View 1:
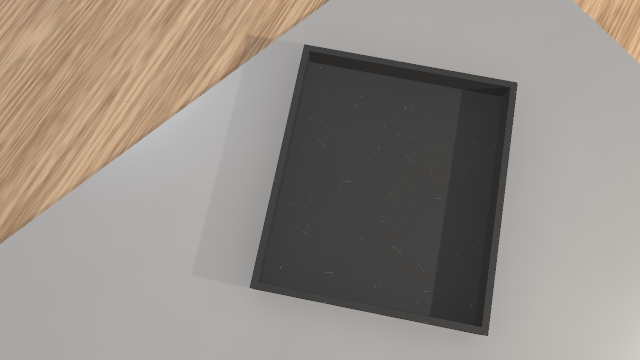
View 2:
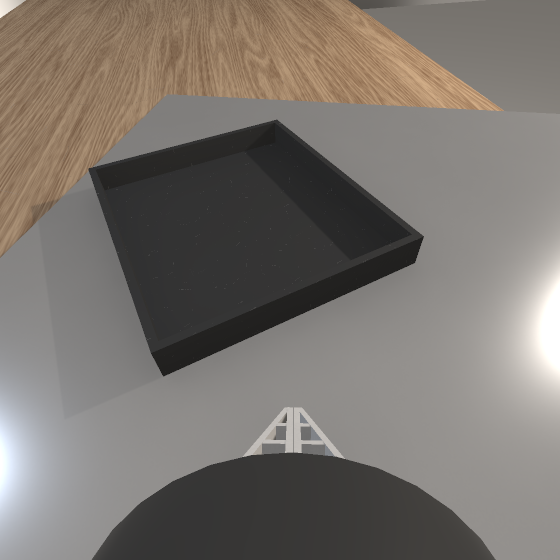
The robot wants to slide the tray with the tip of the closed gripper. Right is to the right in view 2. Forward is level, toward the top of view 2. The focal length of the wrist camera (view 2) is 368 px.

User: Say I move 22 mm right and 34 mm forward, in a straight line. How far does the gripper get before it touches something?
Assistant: All the way

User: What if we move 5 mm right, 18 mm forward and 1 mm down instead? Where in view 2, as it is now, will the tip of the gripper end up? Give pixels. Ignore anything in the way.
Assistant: [307, 382]

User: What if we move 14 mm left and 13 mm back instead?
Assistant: [249, 471]

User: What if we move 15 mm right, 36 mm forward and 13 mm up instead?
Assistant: [331, 319]

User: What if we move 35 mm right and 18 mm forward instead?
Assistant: [388, 378]
